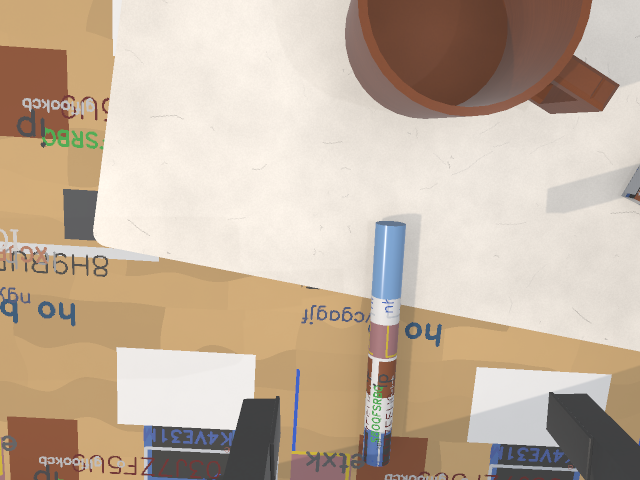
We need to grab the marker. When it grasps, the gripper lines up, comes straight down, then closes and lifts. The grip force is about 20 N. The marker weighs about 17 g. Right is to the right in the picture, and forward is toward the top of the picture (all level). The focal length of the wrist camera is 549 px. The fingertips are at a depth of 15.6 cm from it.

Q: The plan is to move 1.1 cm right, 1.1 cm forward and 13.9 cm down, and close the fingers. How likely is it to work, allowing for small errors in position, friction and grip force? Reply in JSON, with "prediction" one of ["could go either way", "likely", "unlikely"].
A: {"prediction": "unlikely"}

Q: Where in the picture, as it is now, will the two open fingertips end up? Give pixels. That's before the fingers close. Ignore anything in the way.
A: (316, 259) and (460, 257)
